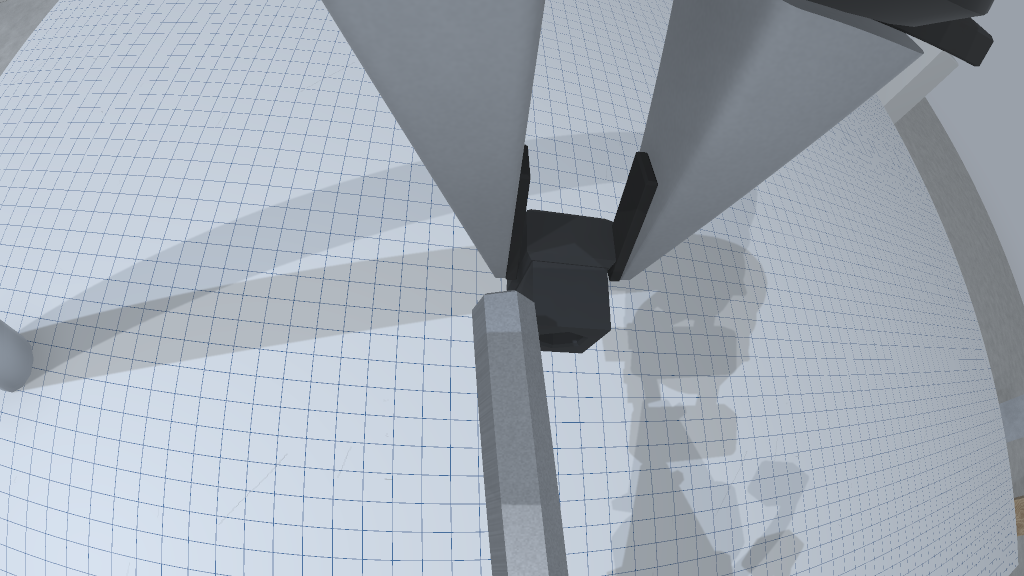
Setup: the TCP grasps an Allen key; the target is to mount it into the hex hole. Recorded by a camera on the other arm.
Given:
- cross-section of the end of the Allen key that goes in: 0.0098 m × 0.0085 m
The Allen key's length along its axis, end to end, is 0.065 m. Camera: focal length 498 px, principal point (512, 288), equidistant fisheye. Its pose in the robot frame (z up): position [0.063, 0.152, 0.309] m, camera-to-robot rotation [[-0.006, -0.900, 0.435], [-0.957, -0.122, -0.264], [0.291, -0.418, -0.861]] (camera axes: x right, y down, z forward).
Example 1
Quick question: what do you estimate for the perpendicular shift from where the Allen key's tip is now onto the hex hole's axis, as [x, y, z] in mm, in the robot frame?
[0.9, -17.0, -18.1]
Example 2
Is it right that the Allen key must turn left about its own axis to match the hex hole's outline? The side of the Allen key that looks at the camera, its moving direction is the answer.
yes
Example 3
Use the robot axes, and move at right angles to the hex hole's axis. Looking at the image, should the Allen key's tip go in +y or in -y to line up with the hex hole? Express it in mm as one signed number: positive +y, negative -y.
-17.0
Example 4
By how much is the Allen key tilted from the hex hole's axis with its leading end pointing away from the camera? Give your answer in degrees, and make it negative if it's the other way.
7
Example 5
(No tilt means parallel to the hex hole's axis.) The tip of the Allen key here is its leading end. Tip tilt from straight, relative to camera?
7° away from the camera.
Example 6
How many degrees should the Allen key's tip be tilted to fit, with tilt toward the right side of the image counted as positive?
6°
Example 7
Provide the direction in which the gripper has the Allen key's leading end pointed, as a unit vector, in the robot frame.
[0.99, 0.06, -0.11]
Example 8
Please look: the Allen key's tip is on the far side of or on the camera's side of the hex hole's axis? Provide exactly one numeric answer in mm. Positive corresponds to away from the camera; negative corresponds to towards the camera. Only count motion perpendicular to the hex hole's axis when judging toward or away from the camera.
-22.7
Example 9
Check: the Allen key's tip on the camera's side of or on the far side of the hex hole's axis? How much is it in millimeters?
camera's side, 22.7 mm
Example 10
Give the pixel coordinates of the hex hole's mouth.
(560, 340)
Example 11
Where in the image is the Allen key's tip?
(502, 303)
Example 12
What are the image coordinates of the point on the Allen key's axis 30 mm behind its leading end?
(522, 499)
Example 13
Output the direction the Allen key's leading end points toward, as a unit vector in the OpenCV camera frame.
[-0.09, -0.86, 0.51]
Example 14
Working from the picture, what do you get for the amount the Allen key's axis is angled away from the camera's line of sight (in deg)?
61 deg
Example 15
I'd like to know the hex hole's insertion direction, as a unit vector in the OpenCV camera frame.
[0.01, -0.92, 0.39]
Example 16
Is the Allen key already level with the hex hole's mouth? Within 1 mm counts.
yes
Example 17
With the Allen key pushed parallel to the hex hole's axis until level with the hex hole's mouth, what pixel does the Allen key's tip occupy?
(502, 298)
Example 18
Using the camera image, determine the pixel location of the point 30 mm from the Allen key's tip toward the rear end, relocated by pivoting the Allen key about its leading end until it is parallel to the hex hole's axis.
(499, 501)
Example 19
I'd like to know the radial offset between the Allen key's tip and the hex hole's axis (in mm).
24.8 mm
